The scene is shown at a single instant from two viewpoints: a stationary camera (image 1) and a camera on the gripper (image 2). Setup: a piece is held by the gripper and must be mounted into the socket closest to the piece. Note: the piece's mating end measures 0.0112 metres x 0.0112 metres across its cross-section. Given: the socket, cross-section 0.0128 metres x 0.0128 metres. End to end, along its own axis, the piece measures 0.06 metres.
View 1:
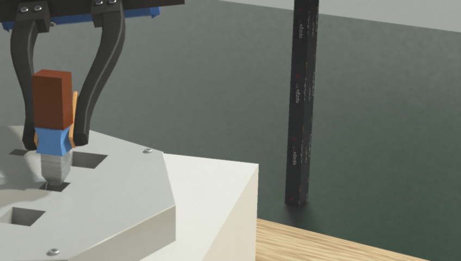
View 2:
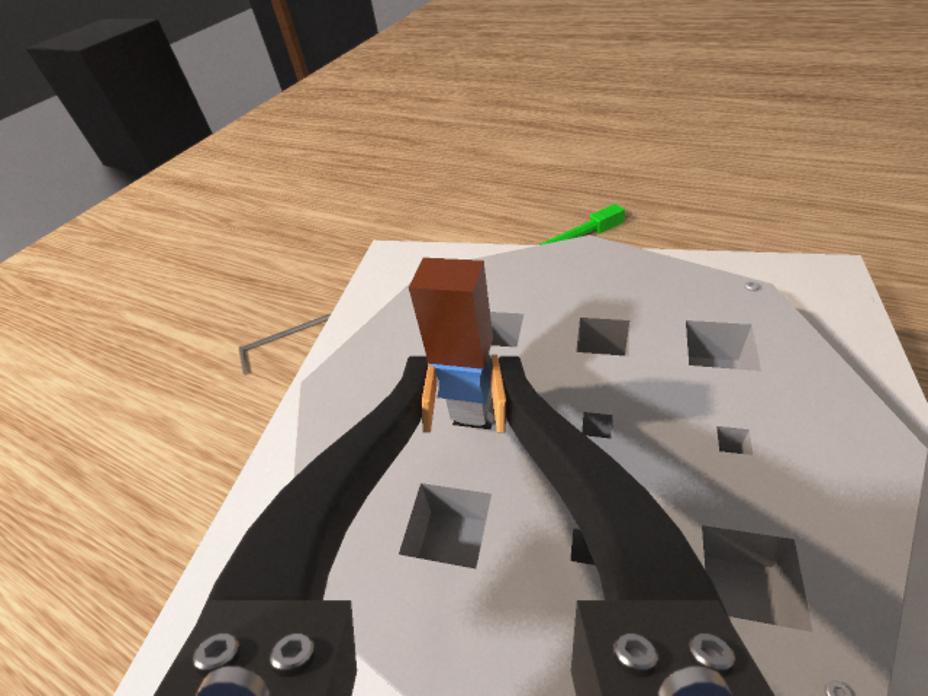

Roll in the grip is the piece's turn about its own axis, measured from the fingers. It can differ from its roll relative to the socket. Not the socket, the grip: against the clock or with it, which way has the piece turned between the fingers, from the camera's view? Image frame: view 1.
with
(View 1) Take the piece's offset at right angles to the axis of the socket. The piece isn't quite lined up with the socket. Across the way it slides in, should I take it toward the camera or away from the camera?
toward
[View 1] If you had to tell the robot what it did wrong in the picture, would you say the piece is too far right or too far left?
I'd say it's too far right.
